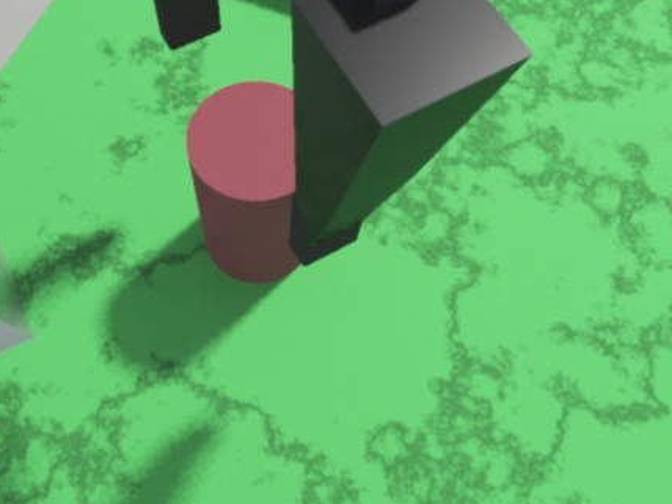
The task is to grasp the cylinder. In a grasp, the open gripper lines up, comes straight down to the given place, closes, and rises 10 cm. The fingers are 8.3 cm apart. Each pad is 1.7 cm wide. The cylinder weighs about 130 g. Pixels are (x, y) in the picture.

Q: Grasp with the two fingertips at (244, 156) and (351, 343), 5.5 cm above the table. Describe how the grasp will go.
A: A finger hits the cylinder on the way in.
